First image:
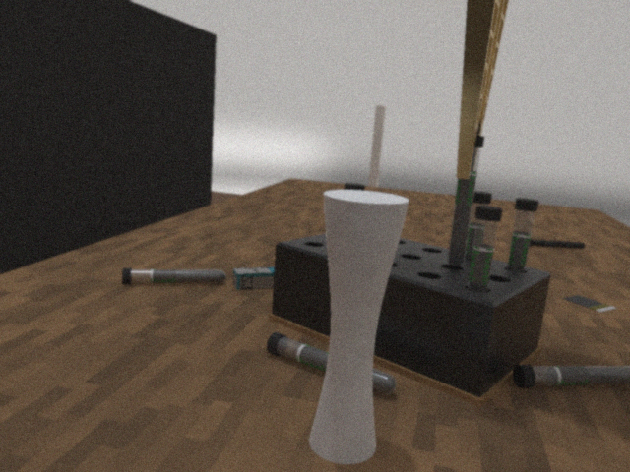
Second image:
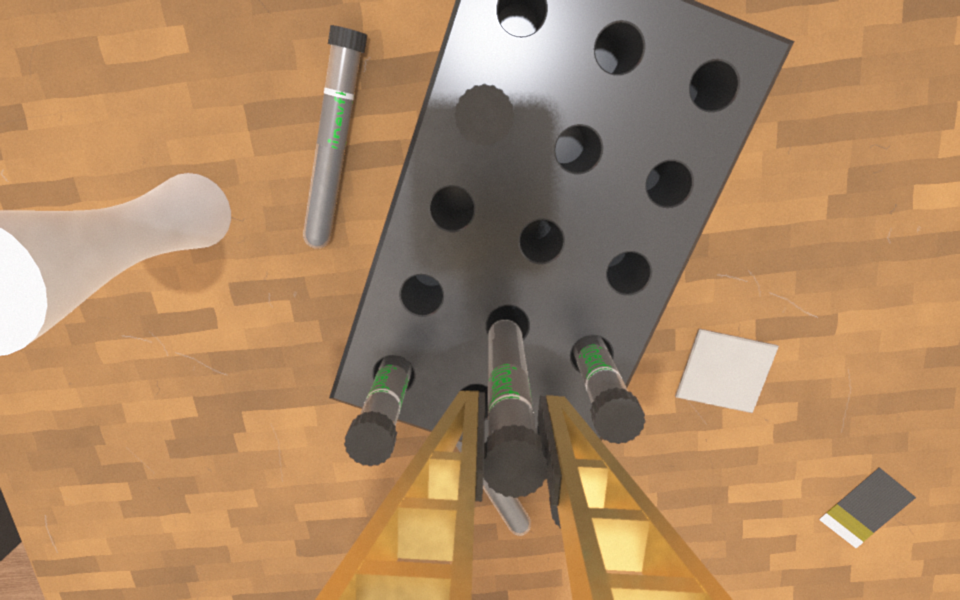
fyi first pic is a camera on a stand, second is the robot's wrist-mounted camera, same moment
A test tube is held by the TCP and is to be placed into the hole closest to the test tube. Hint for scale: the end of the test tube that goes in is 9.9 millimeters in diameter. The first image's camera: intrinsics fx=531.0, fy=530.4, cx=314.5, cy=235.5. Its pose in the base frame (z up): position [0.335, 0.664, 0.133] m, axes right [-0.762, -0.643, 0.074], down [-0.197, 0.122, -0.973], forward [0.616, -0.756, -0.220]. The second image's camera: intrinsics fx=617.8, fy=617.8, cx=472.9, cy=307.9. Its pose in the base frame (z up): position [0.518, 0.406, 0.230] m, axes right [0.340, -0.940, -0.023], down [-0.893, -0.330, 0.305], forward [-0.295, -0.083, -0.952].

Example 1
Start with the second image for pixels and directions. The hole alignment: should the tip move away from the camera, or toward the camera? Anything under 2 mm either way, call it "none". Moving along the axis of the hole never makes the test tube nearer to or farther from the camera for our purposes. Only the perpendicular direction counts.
none

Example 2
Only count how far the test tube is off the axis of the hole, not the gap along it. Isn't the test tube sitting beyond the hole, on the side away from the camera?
Yes

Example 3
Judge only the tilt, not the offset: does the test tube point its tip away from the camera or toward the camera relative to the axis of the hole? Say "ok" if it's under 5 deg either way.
ok
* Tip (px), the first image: (454, 267)
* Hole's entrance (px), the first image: (452, 266)
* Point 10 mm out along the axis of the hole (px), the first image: (454, 250)
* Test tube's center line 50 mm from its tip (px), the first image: (466, 182)
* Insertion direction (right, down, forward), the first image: [-0.07, 0.97, 0.22]
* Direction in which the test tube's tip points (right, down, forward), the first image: [-0.07, 0.97, 0.22]
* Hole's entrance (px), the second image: (507, 325)
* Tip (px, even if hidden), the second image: (504, 330)
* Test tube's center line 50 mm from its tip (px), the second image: (510, 405)
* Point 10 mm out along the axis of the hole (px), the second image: (508, 337)
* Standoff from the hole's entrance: 0.2 mm
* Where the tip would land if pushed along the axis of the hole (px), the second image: (504, 330)
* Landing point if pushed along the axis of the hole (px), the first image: (454, 267)

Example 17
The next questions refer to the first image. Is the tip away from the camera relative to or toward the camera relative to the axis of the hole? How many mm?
Toward, 1.1 mm

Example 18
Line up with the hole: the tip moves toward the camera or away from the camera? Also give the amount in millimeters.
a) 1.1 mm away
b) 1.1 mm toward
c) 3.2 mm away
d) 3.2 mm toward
a

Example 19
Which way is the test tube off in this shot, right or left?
It's off to the right.

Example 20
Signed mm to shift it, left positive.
1.5 mm
